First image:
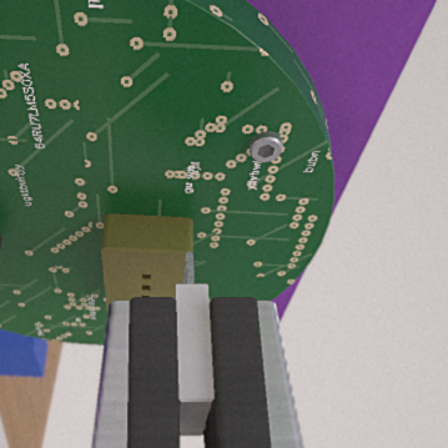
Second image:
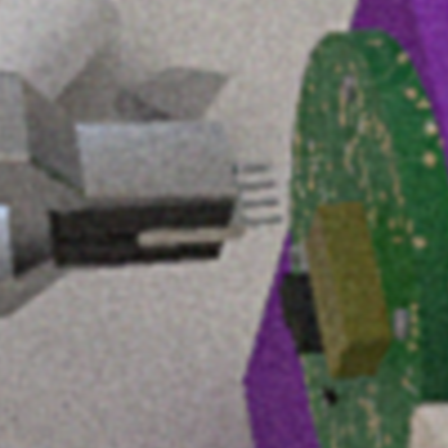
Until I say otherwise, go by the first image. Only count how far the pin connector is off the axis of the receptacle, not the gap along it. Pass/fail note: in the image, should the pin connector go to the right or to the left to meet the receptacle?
To the left
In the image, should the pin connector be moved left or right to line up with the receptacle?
Left
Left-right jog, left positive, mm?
6.9 mm
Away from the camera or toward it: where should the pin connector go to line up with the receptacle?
Away from it
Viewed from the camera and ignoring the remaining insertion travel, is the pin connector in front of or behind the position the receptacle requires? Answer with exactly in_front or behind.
in_front
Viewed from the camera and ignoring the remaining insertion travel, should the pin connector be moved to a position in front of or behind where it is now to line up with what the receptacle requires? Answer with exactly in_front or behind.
behind
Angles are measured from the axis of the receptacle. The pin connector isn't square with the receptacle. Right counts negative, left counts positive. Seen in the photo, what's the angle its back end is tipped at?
-3°
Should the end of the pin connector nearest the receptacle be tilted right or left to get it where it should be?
right
